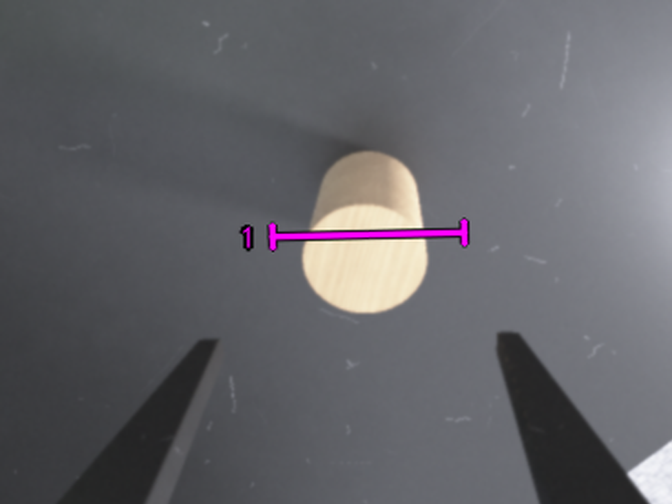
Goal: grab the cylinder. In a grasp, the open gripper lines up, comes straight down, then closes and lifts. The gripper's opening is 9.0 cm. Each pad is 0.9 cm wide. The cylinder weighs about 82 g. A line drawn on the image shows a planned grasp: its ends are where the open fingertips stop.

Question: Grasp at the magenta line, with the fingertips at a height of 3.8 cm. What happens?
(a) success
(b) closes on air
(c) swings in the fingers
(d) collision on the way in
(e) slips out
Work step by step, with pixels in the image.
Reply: Open fingertips: (272, 236) and (464, 232)
Way in: clear.
The fingers overlap it by 2.6 cm from their tips.
Width at the pads: 5.1 cm
Once gripped, the pads press on it head-on.
Weight: about 82 g
Center of mass: (366, 225), 0.2 cm horizontally from the middle of where it's gripped
The pads can hold that.
Answer: a
